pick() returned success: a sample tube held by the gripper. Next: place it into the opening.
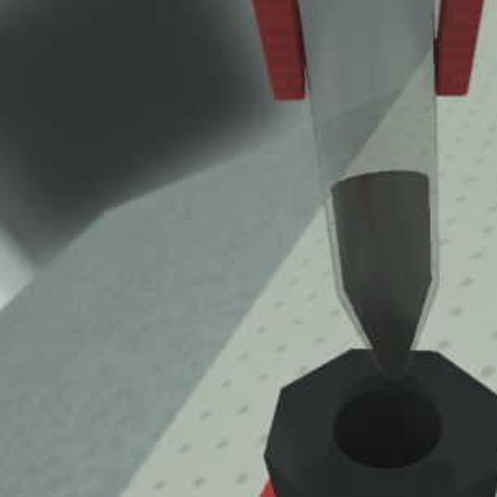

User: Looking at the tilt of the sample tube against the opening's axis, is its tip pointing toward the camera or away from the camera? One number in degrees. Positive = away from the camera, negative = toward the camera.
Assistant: -13
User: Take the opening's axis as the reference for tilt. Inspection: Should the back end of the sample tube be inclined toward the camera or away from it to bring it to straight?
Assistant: The back end should be inclined 13° toward the camera.
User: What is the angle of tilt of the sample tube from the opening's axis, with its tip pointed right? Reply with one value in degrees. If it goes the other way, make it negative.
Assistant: 3
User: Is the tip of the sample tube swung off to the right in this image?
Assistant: Yes.
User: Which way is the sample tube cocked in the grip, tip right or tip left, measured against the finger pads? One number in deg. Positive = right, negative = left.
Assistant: 4
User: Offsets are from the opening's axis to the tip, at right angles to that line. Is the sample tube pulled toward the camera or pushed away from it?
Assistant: pushed
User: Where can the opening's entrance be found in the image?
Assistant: (387, 426)
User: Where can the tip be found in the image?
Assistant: (394, 374)
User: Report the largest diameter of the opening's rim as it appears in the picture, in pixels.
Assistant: 110 px
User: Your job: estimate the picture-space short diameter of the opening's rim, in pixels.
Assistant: 79 px
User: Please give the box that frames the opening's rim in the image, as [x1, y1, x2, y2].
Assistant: [333, 388, 442, 468]
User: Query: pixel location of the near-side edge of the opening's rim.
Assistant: (388, 468)
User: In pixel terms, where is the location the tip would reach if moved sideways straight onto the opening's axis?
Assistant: (387, 424)
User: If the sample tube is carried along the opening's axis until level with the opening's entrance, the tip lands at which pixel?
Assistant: (394, 377)
